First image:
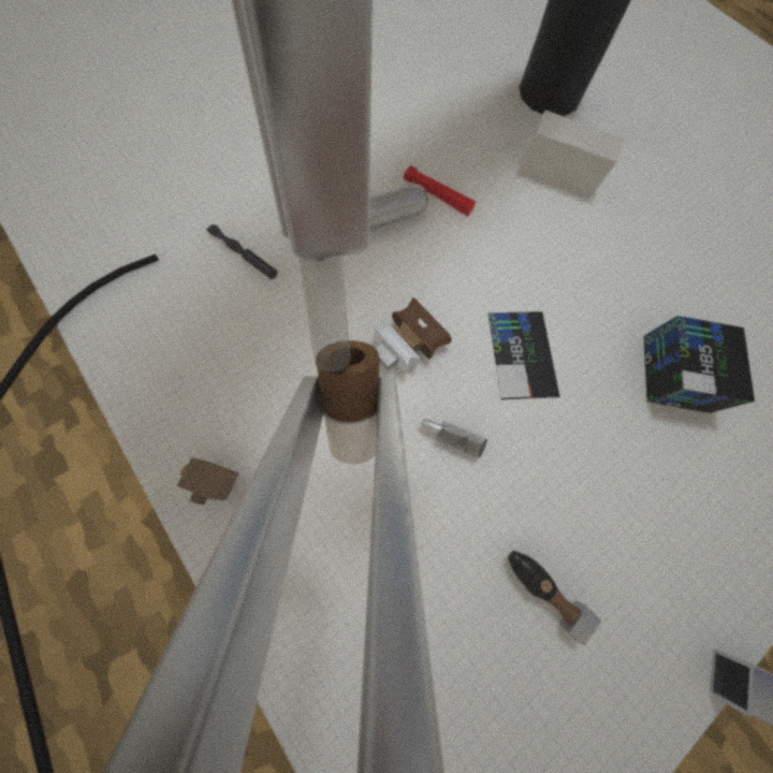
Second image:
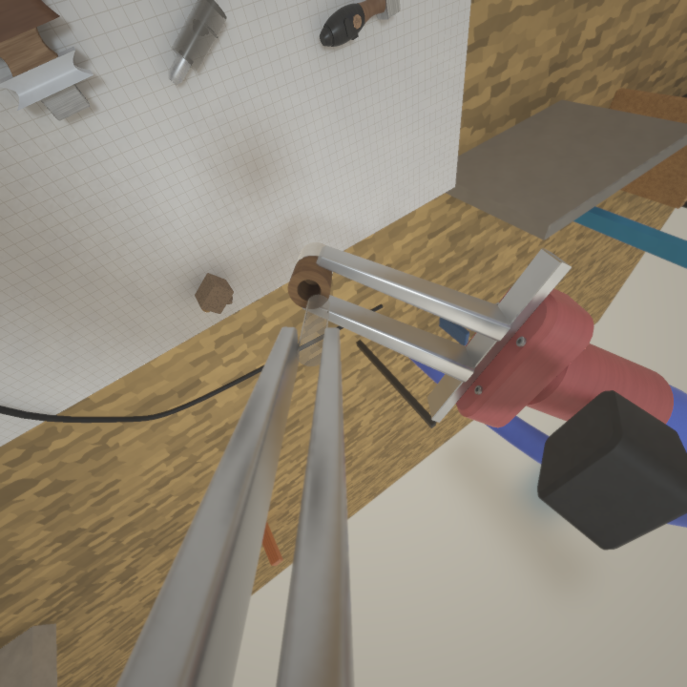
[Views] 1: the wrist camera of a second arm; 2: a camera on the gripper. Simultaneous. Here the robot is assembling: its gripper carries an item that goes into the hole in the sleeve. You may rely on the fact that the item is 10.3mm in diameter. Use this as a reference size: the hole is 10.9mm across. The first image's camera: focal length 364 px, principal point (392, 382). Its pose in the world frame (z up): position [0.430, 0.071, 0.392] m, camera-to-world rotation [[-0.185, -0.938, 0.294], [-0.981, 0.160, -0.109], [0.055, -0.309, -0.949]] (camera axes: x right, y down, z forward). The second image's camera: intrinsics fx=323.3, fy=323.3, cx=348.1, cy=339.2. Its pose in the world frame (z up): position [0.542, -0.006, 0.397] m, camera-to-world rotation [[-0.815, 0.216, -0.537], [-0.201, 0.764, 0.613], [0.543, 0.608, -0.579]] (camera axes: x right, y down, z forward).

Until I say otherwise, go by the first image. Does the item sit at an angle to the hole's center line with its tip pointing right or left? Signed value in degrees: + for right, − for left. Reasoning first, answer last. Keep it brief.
Tip at (332, 362)
20 mm back along its center line: (325, 297)
If it were straight, that would be at (325, 297)
The difference has a component of 0.2 px right
At about 3.95 px/mm, that's 0.2 / 3.95 = 0.1 mm
Its back end leans asin(0.1 / 20) = 0° that way
Answer: 0
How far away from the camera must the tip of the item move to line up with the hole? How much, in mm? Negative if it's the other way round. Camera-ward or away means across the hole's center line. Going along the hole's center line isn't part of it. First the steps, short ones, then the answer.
The first image: tip at (332, 362), hole at (347, 356)
The second image: tip at (318, 303), hole at (309, 290)
Let g be the gap along the axis, d the offset away from the first image's camera, and s the offset to the right in the first image
s ≈ -4.5 mm
In the first image it looks -1.4 mm out along the axis: 0.84 g + 0.54 d + 0.01 s = -1.4
In the second image it looks 5.7 mm across the axis (right is positive): -1.0 d - 0.07 s = 5.7
Solving: g = 1.8 mm, d = -5.4 mm
Answer: 5.4
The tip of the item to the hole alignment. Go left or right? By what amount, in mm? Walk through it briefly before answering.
Tip at (332, 362), hole at (347, 356)
Gap along the axis ≈ 1.8 mm
Pushed straight in, it lands at (333, 367)
Its miss has a component of 15.3 px left
Scale that way ≈ 3.37 px/mm
Offset = 15.3 / 3.37 = 4.5 mm
Answer: right, 4.5 mm
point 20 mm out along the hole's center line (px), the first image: (342, 294)
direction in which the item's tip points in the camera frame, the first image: [0.00, 0.80, 0.61]
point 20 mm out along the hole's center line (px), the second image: (303, 312)
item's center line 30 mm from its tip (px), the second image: (312, 341)
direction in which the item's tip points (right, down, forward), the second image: [0.00, -0.57, 0.82]
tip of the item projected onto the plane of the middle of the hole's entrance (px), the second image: (319, 301)
